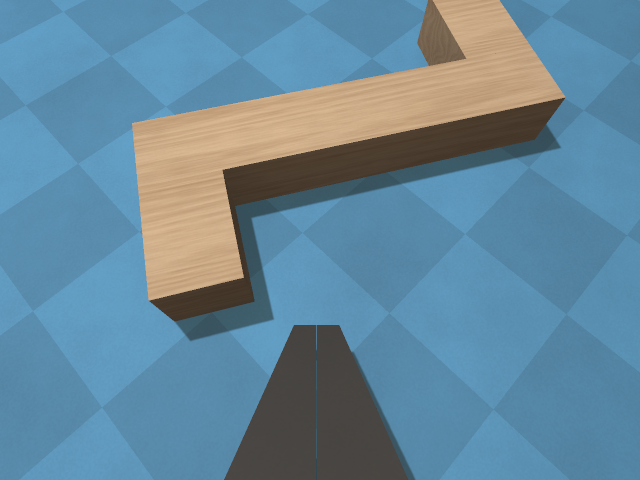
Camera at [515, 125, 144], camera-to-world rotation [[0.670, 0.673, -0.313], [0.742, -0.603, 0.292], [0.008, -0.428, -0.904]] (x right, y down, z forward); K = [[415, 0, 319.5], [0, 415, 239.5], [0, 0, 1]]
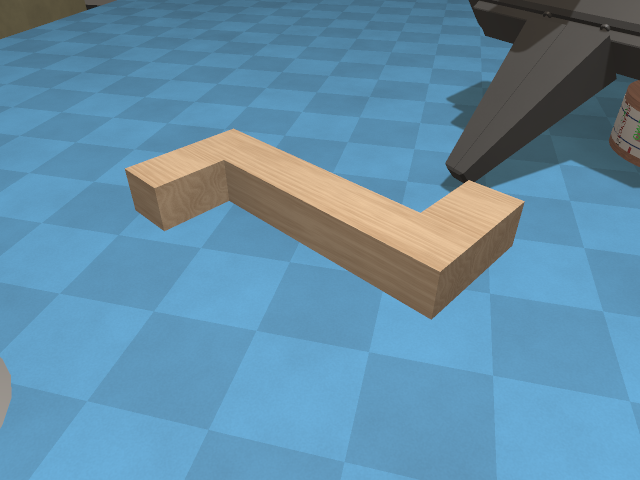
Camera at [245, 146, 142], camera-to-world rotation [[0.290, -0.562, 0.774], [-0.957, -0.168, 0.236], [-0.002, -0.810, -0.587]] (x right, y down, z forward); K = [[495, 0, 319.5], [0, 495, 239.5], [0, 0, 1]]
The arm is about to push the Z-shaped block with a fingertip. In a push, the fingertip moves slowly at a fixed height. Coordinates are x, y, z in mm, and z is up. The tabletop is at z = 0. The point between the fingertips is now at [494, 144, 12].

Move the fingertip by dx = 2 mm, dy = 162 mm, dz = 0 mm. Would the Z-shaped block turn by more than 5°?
No

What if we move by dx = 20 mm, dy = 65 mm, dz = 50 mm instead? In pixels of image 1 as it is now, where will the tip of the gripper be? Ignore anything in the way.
[580, 170]

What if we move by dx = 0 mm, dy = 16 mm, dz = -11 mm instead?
[350, 313]

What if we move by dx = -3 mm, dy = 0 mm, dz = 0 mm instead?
[309, 329]

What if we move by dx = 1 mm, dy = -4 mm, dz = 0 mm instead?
[308, 349]

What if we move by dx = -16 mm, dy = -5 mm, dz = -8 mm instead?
[275, 318]
